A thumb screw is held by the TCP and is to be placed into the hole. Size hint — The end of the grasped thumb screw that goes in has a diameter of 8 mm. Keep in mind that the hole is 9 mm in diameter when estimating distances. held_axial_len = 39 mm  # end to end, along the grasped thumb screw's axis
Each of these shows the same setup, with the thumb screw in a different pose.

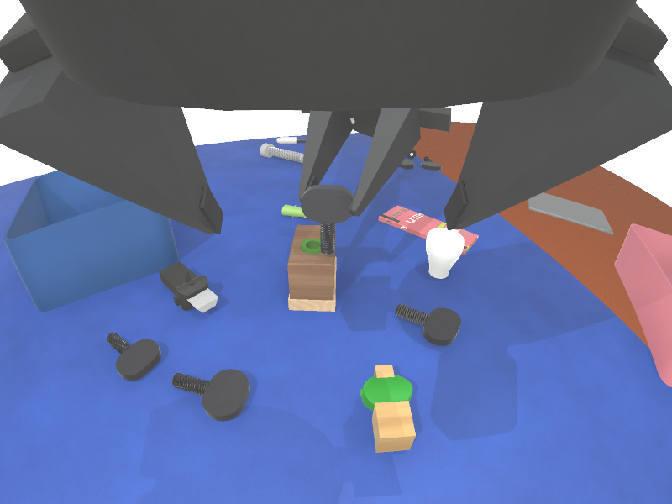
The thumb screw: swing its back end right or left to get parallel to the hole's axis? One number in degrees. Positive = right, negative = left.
0.3
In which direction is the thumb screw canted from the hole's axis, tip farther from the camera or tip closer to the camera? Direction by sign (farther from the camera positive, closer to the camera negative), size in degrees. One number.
-0.2
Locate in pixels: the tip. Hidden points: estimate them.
x=327, y=251
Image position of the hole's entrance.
x=313, y=244
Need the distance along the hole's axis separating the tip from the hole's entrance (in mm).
2.3

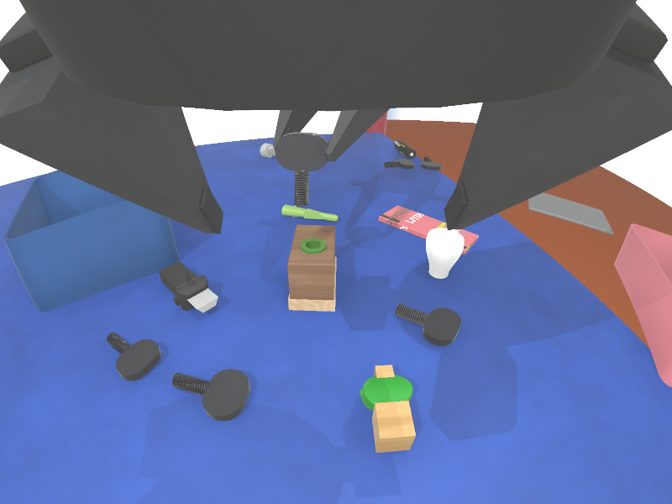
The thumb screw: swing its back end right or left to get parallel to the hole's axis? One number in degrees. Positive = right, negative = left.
-2.3
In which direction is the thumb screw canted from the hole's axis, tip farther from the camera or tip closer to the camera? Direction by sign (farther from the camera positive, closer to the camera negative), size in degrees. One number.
-5.1
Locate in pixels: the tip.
x=301, y=204
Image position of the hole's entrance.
x=313, y=244
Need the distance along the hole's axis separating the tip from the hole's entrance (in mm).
27.9

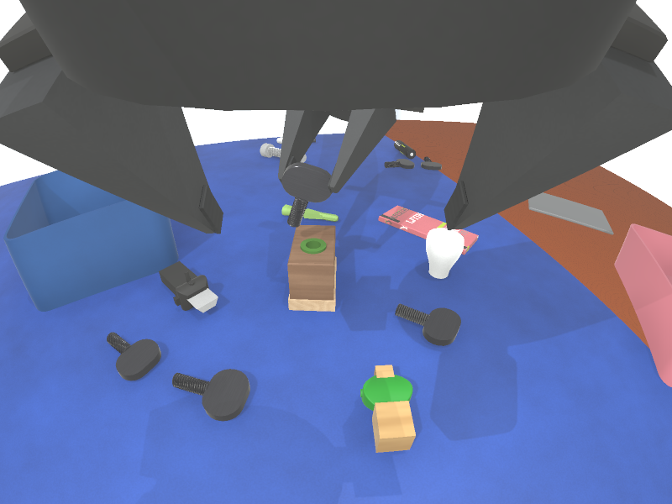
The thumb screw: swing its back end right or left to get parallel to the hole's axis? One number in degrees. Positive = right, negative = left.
-17.7
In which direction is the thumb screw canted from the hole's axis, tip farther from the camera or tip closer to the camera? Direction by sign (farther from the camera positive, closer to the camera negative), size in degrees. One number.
10.3
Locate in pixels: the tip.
x=293, y=223
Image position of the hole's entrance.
x=313, y=244
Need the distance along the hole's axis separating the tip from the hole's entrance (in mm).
11.5

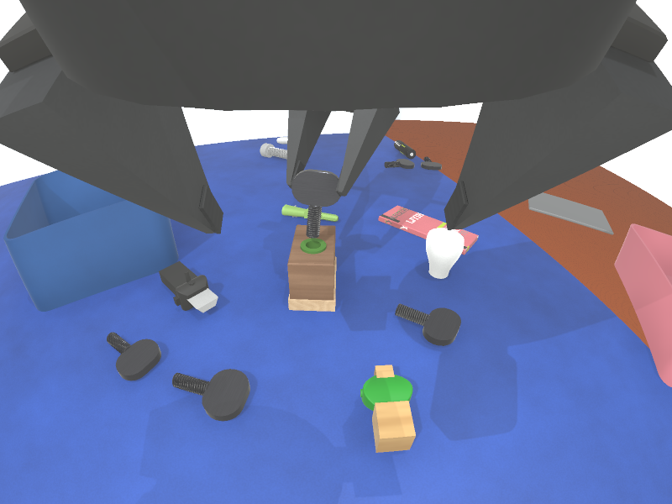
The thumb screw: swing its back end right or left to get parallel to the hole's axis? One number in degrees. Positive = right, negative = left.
-5.5
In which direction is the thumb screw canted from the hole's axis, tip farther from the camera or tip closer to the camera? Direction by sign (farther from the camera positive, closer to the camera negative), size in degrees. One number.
-7.3
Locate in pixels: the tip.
x=312, y=235
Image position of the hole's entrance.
x=313, y=244
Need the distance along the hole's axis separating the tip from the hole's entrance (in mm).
5.3

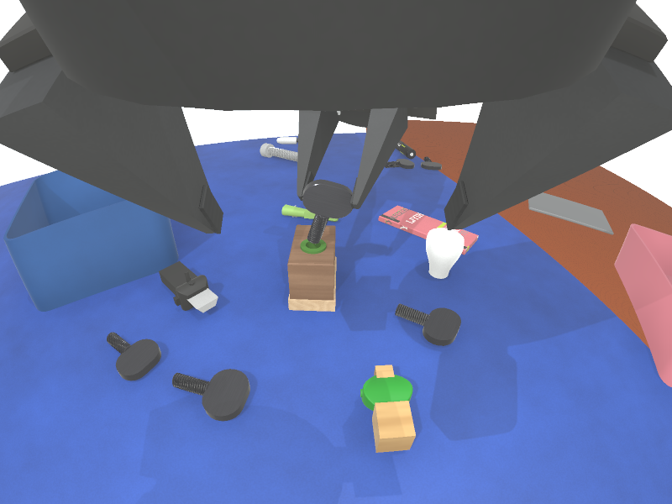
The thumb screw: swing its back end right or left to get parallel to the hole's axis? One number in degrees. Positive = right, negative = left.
-16.9
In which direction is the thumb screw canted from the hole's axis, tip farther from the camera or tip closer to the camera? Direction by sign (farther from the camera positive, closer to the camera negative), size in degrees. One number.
8.6
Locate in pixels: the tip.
x=313, y=239
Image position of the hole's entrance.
x=313, y=244
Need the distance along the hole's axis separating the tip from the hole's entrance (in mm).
3.6

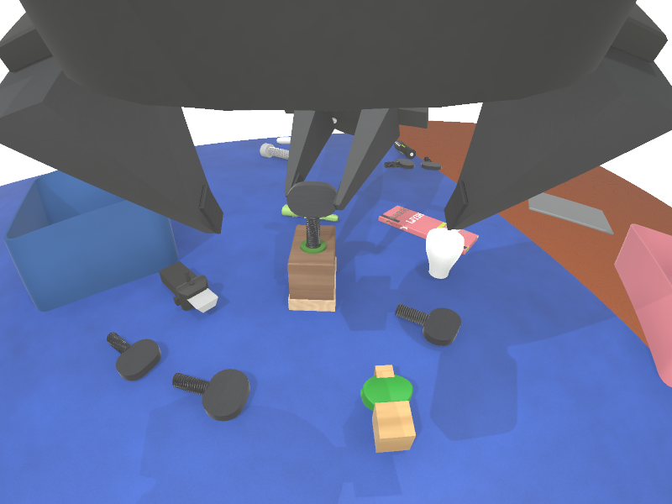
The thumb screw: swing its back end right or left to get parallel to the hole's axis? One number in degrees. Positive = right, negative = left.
0.0
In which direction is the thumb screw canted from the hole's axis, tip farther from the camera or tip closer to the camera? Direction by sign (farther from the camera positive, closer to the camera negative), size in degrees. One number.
0.0
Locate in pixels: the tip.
x=313, y=244
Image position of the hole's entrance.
x=313, y=244
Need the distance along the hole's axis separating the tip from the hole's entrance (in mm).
0.1

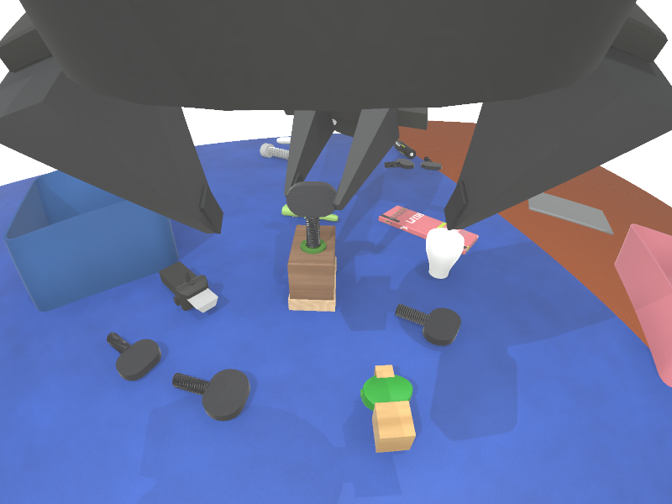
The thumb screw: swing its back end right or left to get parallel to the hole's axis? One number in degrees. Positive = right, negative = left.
0.7
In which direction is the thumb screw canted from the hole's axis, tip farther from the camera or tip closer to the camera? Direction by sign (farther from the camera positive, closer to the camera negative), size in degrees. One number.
0.0
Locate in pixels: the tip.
x=313, y=244
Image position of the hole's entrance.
x=313, y=244
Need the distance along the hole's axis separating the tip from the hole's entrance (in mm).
0.2

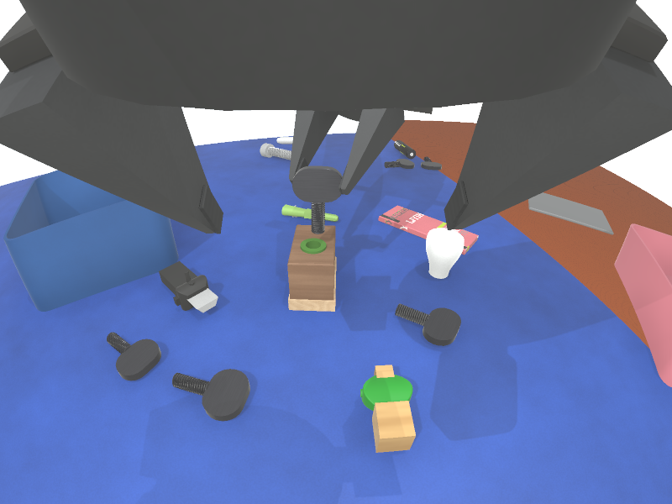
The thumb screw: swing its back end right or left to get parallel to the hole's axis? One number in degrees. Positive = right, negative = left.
-0.3
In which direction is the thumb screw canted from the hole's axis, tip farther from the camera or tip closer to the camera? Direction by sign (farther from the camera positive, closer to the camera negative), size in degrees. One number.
-2.0
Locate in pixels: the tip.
x=318, y=231
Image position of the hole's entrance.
x=313, y=244
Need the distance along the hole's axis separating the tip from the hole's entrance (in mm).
8.1
